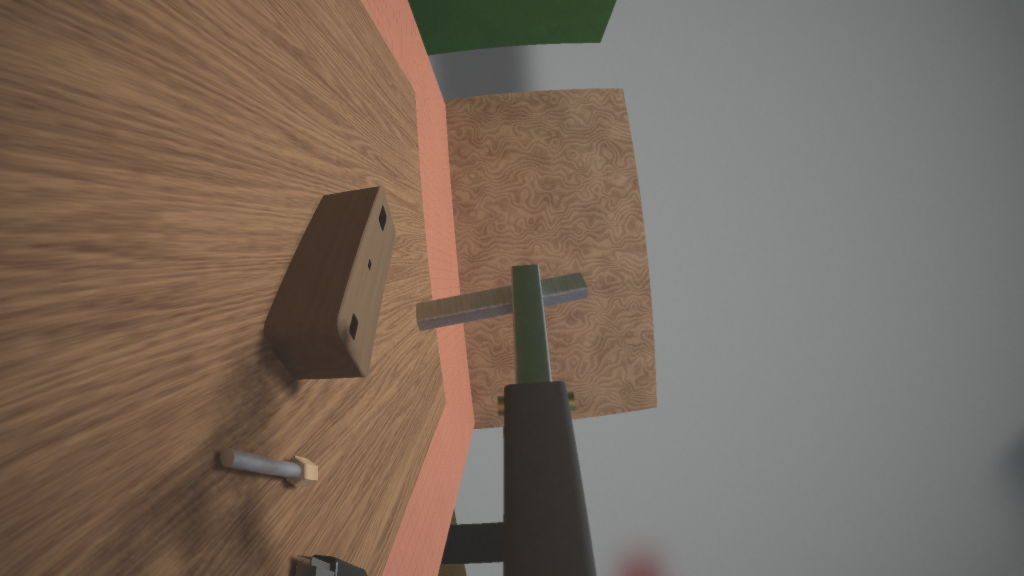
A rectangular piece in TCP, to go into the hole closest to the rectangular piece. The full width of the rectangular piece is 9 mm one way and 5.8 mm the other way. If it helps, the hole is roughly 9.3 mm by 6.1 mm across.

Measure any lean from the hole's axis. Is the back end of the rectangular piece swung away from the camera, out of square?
Yes
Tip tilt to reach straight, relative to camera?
4° away from the camera.
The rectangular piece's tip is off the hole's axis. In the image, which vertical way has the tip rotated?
Down
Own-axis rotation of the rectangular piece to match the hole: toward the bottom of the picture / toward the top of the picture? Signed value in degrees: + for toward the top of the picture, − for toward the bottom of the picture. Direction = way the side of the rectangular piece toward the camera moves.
0
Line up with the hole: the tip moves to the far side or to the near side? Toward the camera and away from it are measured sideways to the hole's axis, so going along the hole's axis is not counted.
far side
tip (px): [418, 317]
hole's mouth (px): [354, 326]
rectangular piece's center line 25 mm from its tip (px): [489, 303]
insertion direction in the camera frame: [-1.00, 0.10, -0.01]
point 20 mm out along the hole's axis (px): [405, 322]
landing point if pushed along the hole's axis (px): [348, 323]
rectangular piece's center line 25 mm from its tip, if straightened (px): [490, 310]
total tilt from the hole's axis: 7°
